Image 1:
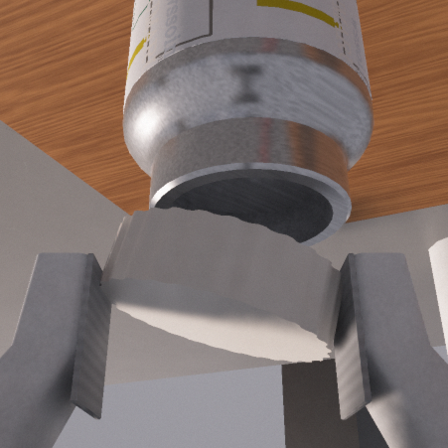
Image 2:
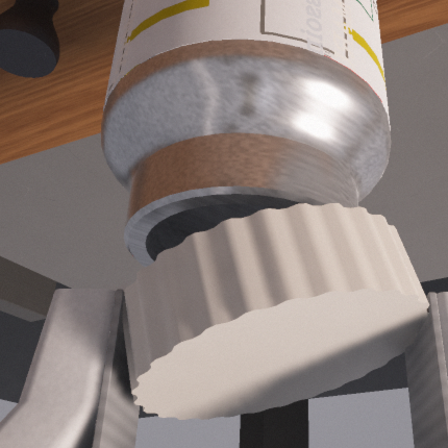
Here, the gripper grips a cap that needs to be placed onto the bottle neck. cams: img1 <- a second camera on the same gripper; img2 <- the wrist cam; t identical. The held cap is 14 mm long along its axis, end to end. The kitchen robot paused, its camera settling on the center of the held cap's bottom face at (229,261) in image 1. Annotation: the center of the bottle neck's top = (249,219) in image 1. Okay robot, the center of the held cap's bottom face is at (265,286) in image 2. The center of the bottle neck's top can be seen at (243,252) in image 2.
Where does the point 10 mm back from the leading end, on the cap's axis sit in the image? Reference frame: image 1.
(216,306)
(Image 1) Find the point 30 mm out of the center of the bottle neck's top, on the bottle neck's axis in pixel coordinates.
(253,363)
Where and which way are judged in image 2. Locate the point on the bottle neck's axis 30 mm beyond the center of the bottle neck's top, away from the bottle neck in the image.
(236,425)
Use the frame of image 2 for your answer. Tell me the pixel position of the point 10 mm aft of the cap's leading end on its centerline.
(281,341)
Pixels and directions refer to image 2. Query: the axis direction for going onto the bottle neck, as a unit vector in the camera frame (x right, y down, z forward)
[0.00, -0.87, 0.50]
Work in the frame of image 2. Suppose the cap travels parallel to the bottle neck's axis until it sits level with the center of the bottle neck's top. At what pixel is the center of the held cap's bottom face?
(266,244)
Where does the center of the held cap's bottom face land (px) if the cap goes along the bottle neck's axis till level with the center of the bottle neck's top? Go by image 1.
(229,226)
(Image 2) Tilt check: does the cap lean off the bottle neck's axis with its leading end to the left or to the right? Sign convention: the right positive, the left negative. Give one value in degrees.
-15
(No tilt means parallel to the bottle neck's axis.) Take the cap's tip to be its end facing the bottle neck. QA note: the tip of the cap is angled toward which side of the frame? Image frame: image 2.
Left
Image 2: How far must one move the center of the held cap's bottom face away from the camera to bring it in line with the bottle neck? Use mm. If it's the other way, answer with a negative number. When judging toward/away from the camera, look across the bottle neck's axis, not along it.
3.6
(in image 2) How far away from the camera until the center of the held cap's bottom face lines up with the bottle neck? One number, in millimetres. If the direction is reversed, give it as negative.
3.6
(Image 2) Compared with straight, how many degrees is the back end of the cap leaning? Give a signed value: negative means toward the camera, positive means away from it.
-4°
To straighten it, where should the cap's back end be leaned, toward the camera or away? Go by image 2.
It should be leaned away from the camera.
